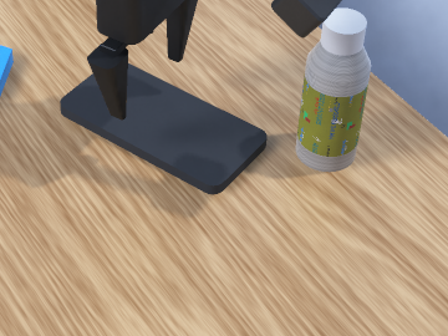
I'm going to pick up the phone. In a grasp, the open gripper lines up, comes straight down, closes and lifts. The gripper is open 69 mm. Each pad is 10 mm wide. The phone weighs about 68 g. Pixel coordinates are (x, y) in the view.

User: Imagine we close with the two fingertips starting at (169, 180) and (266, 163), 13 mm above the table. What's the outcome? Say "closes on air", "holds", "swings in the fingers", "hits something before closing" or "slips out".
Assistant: closes on air
